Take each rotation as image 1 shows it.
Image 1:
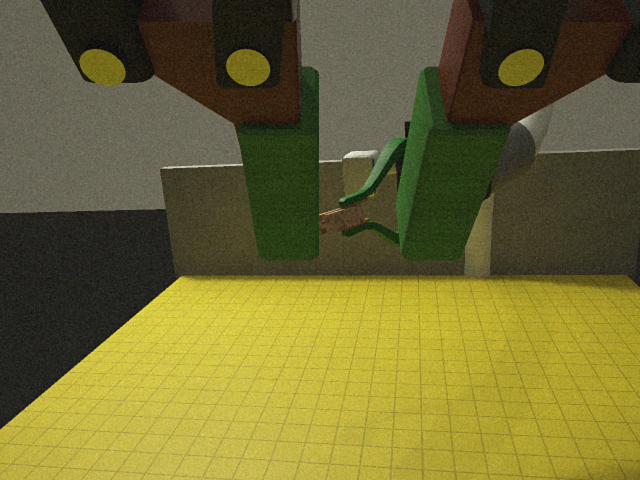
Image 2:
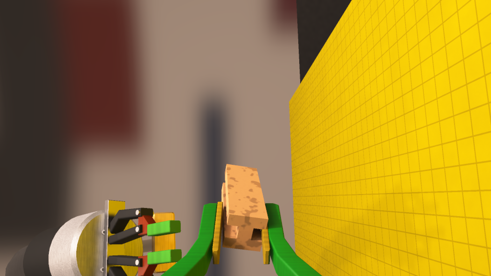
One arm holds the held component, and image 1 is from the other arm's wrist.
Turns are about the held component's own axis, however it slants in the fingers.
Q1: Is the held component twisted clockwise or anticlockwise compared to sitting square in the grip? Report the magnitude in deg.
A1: 11° anticlockwise

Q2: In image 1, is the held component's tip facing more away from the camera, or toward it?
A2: toward
